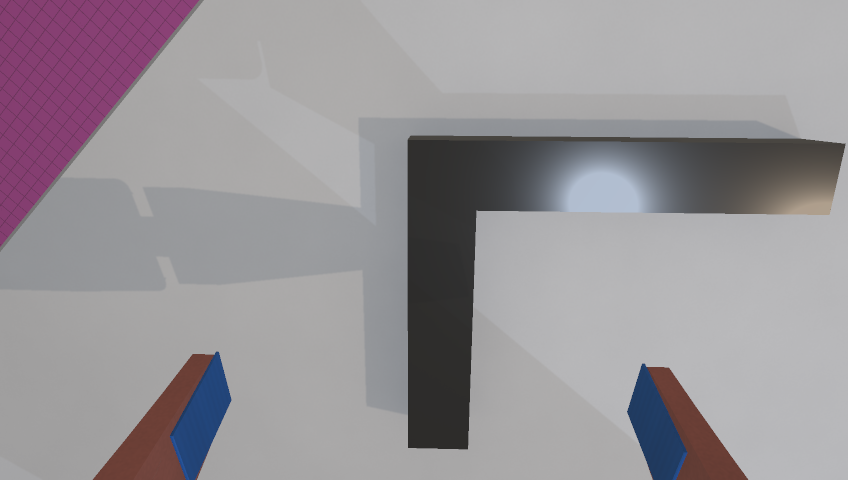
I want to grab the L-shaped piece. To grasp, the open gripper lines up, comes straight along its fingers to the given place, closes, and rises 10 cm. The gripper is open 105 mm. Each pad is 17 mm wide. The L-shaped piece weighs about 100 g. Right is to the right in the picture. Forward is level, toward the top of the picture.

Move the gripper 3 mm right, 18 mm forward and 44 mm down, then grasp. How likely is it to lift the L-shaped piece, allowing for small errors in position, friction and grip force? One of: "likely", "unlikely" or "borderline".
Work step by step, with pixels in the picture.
Open fingertips: [283, 258] and [600, 266]
Their height above the table: 28 mm
Way in: clear.
Between the pads: nothing. They close 5 mm short of it.
Answer: unlikely

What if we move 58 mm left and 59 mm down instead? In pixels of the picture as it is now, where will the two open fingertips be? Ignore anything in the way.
[135, 290] and [415, 297]

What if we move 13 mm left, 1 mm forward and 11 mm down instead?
[194, 351] and [570, 362]

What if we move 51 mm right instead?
[422, 379] and [838, 391]

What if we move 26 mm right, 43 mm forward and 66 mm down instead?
[358, 175] and [652, 181]

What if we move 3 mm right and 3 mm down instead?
[243, 369] and [642, 381]
